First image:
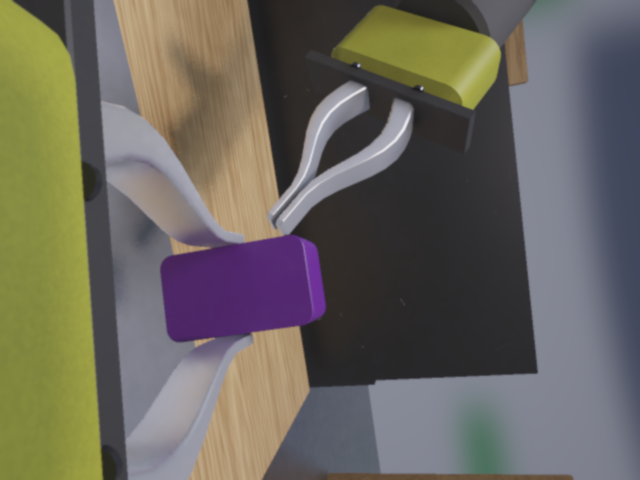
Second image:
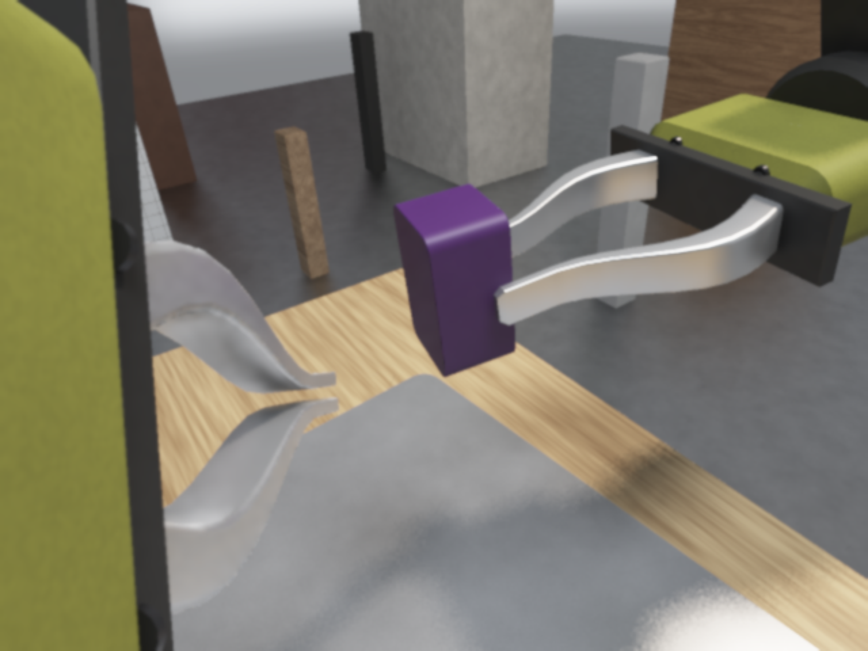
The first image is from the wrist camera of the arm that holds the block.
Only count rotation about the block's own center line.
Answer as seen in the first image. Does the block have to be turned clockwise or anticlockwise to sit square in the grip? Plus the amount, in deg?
Clockwise, 3°
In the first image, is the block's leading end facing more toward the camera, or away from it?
Away
